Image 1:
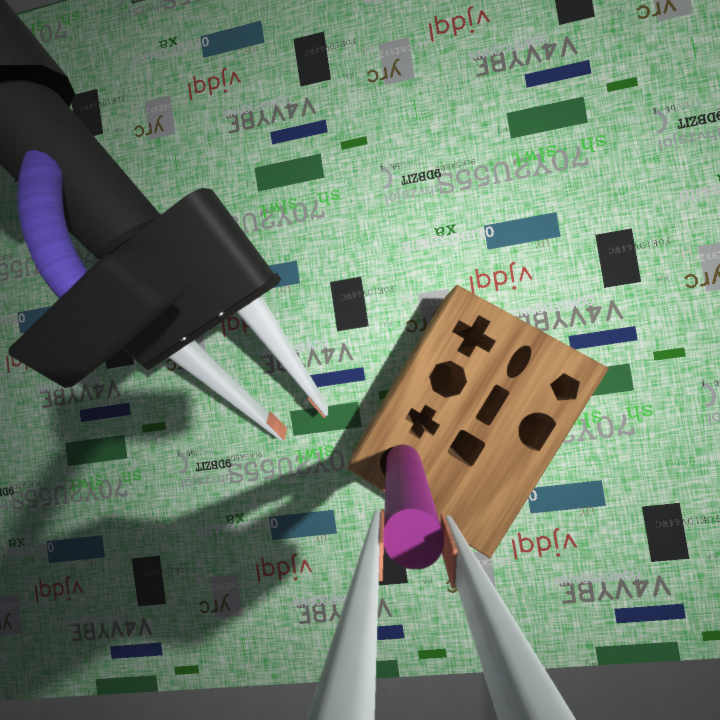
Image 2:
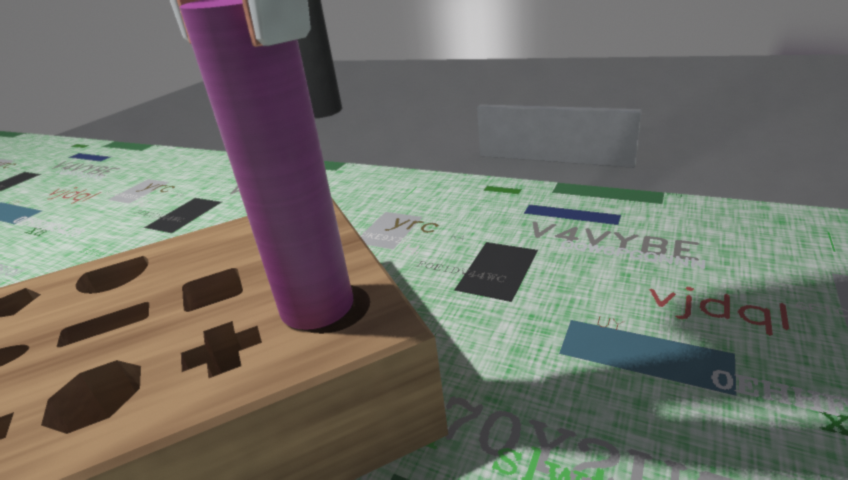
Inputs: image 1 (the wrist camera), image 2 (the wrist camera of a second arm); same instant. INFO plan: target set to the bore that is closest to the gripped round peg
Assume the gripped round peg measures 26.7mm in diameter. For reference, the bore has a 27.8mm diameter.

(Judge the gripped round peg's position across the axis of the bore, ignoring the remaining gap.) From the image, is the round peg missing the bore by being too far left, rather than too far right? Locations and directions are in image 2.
Yes

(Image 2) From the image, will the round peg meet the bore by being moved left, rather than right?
No

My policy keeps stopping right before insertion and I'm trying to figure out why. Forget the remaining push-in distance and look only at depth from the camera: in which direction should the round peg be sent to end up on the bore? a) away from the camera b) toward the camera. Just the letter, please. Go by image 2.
b
